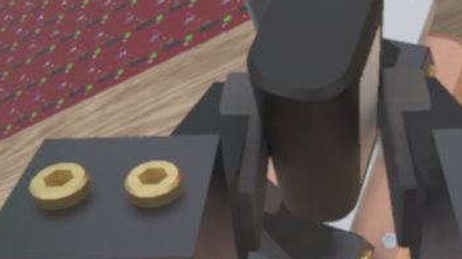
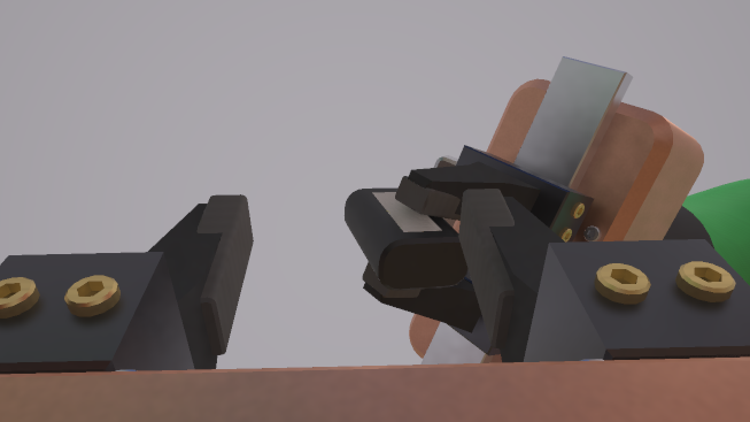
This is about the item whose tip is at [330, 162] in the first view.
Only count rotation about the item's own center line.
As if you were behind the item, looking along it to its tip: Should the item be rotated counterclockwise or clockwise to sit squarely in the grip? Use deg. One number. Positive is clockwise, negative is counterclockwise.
-18

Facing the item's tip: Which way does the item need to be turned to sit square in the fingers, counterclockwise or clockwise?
clockwise

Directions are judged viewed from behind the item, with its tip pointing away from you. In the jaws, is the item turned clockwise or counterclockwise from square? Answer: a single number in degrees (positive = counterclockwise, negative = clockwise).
-18

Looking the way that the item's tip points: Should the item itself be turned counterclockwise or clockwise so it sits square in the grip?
counterclockwise
